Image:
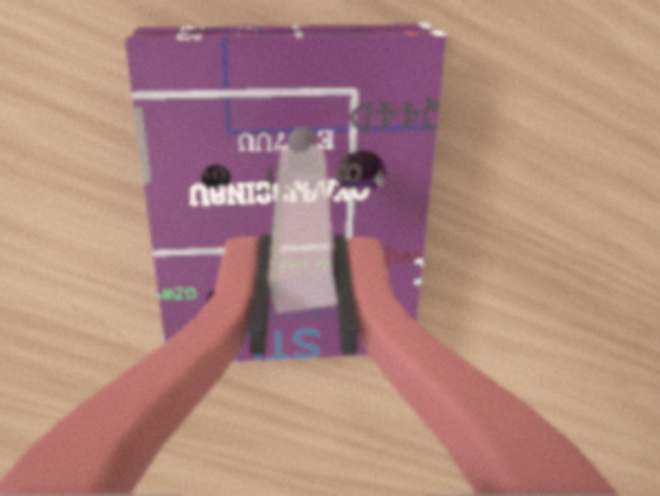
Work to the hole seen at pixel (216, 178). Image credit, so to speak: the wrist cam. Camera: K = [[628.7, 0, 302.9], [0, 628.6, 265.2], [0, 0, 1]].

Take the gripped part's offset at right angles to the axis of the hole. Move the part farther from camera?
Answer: Yes
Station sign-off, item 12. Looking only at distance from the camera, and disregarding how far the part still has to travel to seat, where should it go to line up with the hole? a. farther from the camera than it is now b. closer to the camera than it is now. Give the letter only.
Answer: a
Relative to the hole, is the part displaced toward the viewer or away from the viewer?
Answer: Toward the viewer
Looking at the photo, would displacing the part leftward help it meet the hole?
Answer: Yes
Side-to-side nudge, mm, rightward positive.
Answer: -22.5 mm
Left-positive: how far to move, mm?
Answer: 22.5 mm
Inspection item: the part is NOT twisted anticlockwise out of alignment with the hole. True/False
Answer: False
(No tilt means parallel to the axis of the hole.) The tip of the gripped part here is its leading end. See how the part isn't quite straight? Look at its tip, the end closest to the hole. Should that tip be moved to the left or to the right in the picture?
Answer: Left
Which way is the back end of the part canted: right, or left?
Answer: It's canted left.
